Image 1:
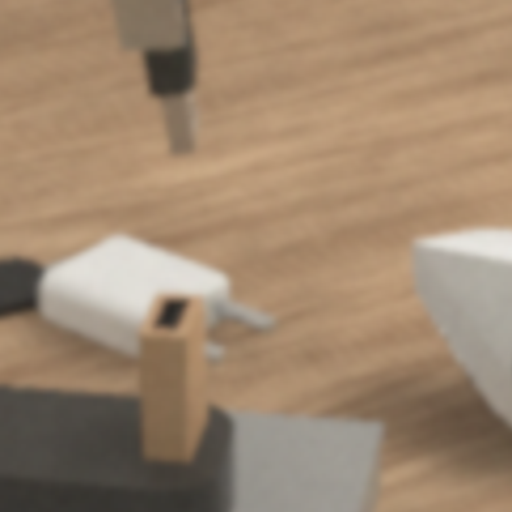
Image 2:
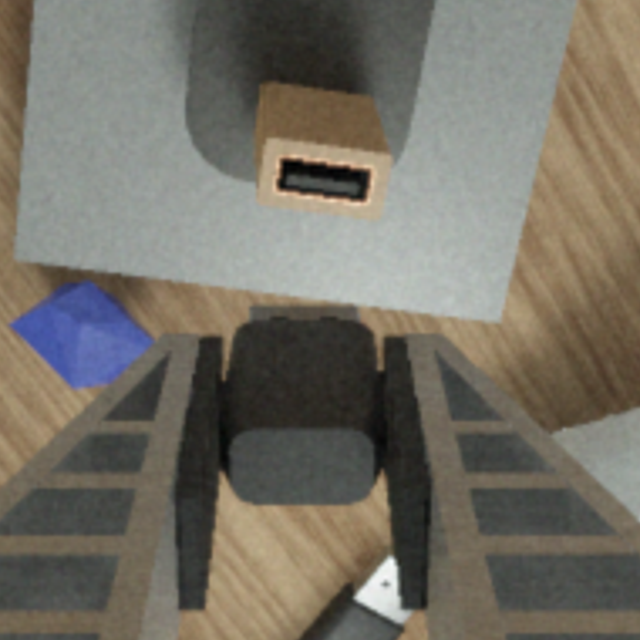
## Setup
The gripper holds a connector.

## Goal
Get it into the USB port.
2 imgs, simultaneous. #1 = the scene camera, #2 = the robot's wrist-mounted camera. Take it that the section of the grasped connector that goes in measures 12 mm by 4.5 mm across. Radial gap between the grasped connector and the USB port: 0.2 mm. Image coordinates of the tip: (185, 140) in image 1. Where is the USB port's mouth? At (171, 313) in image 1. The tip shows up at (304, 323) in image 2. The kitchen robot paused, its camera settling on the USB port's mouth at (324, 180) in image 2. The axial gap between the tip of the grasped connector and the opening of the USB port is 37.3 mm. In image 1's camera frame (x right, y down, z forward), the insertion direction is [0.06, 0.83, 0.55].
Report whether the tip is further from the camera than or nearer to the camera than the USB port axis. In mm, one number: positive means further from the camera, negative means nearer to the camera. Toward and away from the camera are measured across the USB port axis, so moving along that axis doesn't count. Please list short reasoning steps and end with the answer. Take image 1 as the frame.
Image 1: tip at (185, 140), USB port at (171, 313)
Image 2: tip at (304, 323), USB port at (324, 180)
Let g be the gap along the axis, d the offset away from image 1's camera, and s the offset to the right in image 1
s ≈ 3.4 mm
In image 1 it looks 30.7 mm out along the axis: 0.88 g + 0.48 d = 30.7
In image 2 it looks -4.9 mm across the axis (right is positive): 0.99 d - 0.11 s = -4.9
Solving: g = 37.4 mm, d = -4.6 mm
Final answer: -4.6

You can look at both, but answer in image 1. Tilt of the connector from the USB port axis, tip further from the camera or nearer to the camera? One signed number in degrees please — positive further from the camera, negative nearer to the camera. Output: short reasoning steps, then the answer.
If it were straight, the connector would be seen about 66° from end-on
It's seen about 64° from end-on
Its tail end leans 66 - 64 = 2° nearer to the camera, so its tip points further from the camera
Final answer: 2

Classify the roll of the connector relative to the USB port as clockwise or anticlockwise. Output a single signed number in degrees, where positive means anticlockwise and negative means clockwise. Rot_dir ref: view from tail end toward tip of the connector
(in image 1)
9
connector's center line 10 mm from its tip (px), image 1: (176, 89)
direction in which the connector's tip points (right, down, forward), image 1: [0.20, 0.80, 0.57]
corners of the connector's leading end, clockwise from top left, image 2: (249, 303), (358, 303), (358, 342), (250, 342)
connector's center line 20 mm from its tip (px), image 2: (303, 383)
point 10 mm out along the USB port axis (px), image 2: (328, 205)
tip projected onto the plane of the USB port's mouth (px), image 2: (291, 207)
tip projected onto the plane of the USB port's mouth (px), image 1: (189, 324)

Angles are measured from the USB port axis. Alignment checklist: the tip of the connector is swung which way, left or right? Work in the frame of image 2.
right
